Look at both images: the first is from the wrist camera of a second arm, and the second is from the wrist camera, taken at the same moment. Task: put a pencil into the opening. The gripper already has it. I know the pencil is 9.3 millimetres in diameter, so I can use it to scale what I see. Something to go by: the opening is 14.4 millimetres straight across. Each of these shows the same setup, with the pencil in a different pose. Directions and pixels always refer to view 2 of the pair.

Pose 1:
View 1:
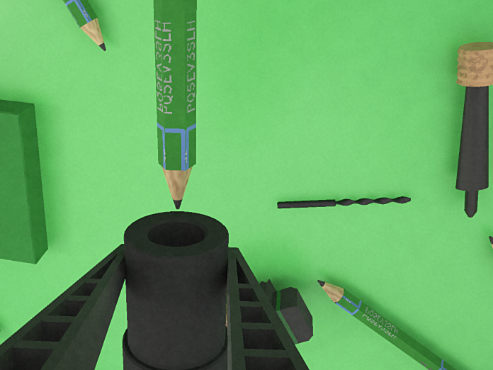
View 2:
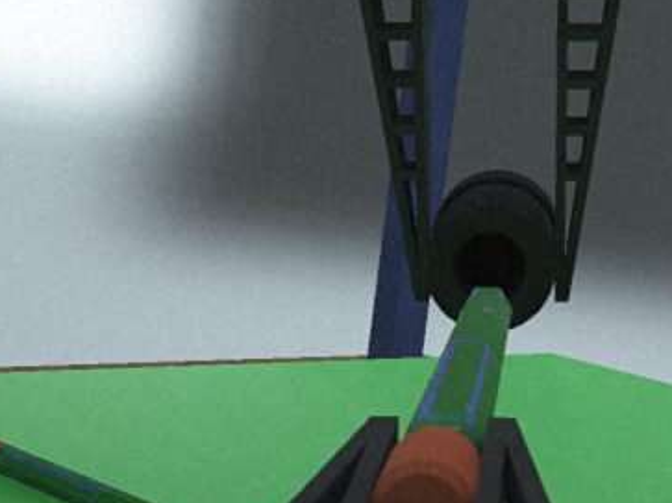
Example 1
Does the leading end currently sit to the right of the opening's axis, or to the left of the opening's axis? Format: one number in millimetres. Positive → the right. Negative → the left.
0.2
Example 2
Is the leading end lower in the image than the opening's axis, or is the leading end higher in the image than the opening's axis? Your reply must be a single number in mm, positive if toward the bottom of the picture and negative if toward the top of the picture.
5.4
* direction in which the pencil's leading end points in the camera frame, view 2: [0.02, -0.06, 1.00]

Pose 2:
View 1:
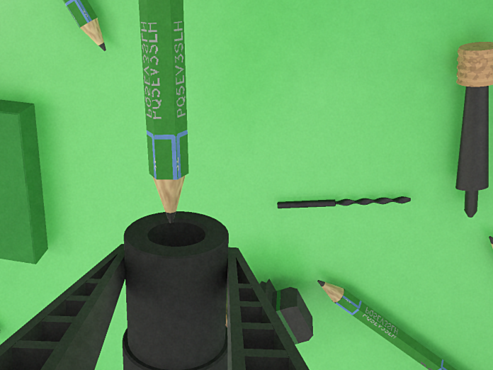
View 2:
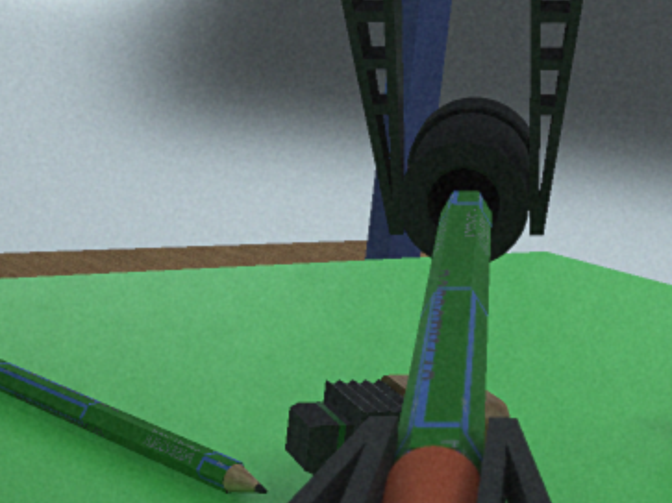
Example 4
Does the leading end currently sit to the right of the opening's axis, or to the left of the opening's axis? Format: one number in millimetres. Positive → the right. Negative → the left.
1.1
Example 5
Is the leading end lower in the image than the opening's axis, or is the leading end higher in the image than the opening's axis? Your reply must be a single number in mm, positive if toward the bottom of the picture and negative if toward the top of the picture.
-2.2
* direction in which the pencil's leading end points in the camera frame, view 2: [-0.01, -0.22, 0.97]

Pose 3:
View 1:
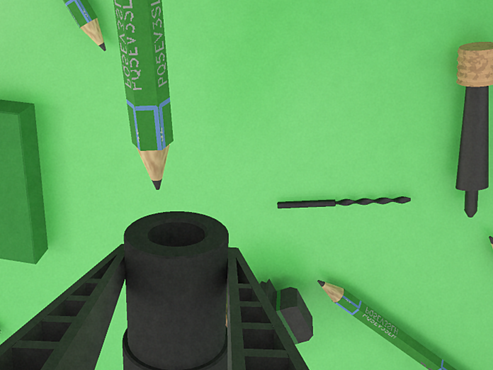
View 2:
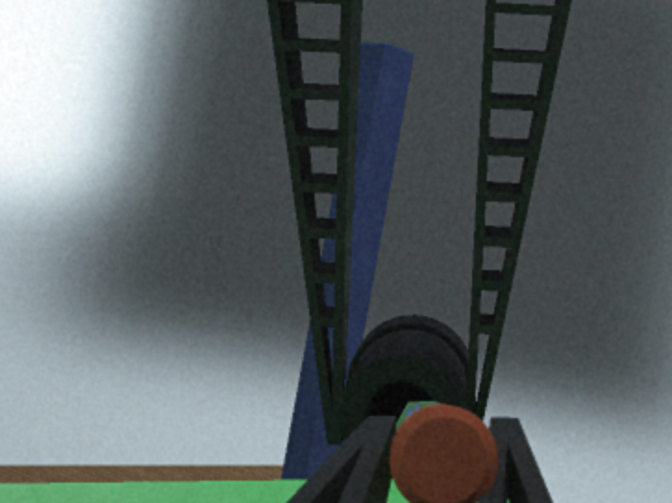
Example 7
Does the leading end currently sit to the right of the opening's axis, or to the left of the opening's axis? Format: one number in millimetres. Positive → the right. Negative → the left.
4.3
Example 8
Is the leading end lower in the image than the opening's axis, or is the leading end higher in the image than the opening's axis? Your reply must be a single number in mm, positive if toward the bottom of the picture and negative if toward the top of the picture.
-1.8
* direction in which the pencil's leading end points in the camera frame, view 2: [-0.08, 0.14, 0.99]

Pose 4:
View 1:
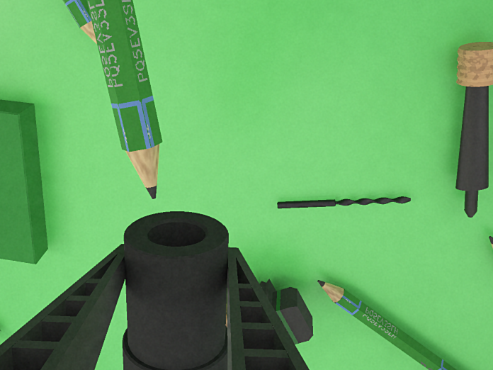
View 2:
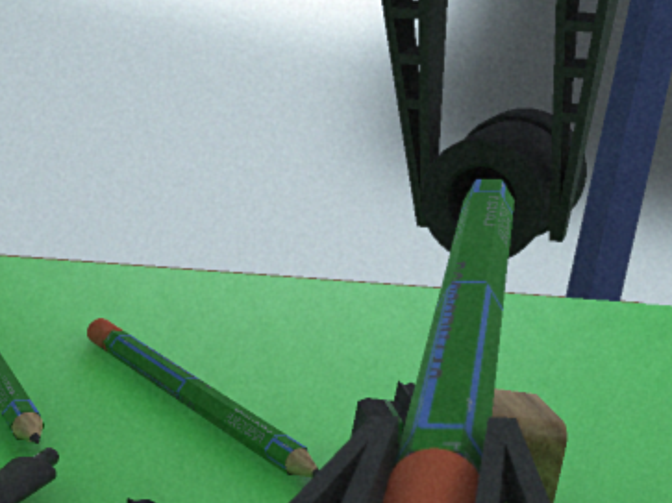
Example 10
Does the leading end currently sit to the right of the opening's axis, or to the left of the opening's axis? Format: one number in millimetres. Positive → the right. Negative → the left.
5.0
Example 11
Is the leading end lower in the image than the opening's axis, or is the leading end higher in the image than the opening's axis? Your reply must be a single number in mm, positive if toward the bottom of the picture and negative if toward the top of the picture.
-5.5
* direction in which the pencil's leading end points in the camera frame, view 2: [0.03, -0.24, 0.97]

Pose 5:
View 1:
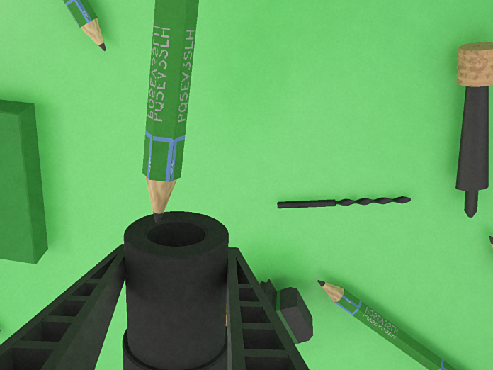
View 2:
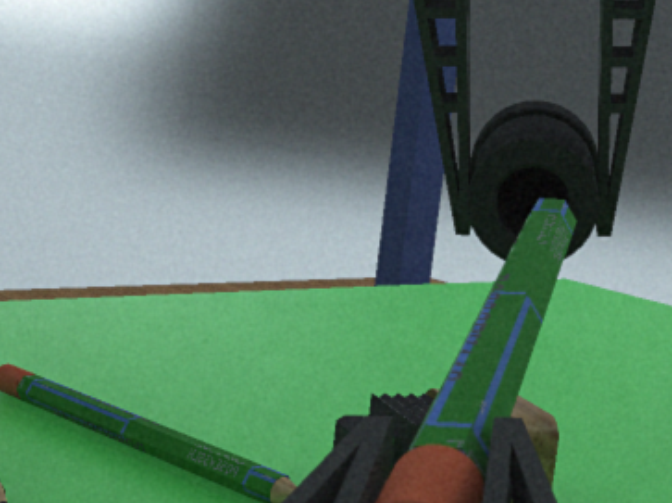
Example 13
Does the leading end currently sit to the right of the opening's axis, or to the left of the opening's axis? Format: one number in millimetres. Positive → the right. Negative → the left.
4.8
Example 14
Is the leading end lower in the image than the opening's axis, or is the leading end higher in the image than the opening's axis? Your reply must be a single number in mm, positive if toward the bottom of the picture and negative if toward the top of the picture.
0.1
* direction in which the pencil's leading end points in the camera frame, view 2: [0.12, -0.21, 0.97]

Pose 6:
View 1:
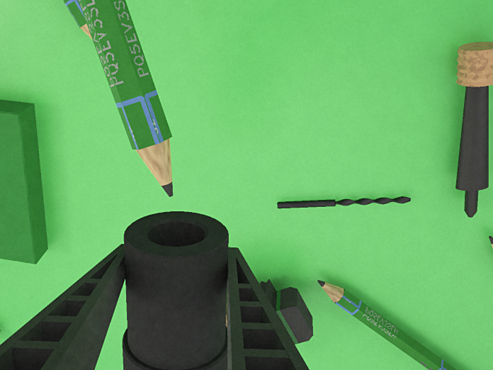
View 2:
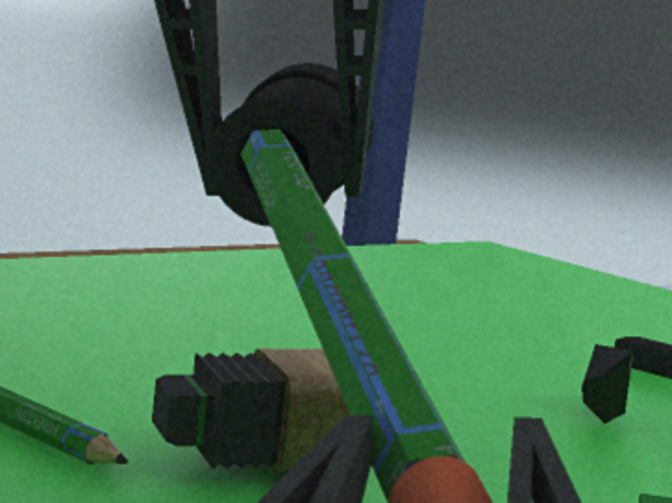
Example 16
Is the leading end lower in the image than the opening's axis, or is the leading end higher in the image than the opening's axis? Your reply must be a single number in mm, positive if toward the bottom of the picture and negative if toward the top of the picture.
-8.9
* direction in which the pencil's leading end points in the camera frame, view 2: [-0.31, -0.32, 0.90]
